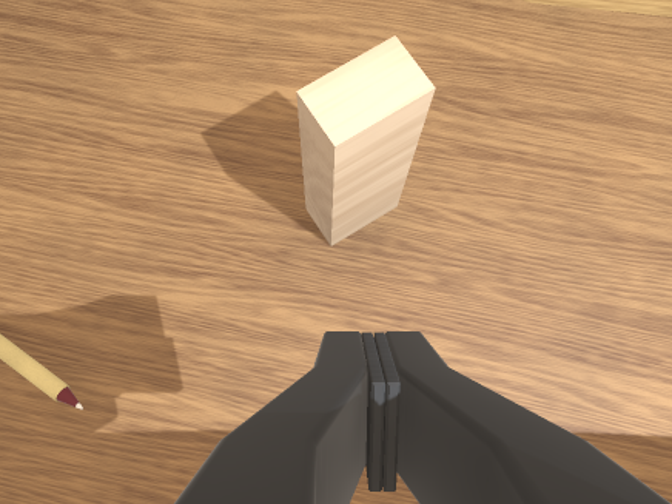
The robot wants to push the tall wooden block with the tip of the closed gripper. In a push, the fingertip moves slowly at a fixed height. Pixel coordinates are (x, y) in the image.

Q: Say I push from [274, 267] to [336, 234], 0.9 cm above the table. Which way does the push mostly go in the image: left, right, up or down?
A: right

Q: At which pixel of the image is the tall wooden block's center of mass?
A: [357, 160]

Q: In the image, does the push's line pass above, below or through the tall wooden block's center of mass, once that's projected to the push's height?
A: Below it

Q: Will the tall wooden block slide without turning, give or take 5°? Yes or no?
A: No
